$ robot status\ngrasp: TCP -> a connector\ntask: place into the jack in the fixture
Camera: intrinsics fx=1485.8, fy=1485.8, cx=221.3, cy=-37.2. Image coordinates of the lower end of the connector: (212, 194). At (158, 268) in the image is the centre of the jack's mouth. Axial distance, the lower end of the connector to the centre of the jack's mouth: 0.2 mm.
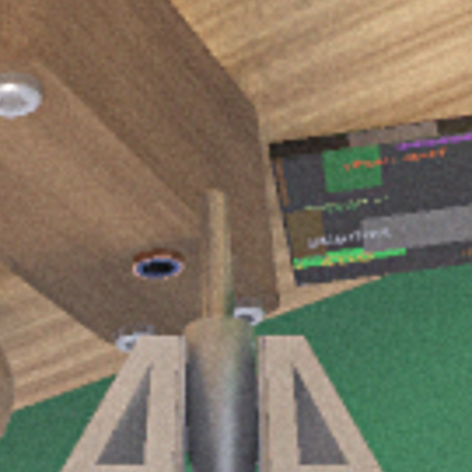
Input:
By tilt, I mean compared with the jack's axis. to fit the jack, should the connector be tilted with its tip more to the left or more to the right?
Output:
left
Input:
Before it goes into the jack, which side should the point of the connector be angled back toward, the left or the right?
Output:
It should be angled back toward the left.
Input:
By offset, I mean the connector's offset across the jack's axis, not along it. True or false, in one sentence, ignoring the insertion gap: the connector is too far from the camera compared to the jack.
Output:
False, it is not too far from the camera.
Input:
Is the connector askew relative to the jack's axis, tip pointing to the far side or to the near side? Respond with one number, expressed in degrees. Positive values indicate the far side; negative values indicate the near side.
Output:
0
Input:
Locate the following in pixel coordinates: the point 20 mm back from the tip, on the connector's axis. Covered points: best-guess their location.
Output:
(219, 346)
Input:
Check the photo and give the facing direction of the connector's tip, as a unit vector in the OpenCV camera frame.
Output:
[-0.04, -0.81, 0.59]
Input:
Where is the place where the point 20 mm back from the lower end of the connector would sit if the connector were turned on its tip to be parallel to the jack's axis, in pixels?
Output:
(227, 346)
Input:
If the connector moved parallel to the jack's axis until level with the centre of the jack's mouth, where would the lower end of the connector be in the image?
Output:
(212, 193)
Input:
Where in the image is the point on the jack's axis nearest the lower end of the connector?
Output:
(158, 269)
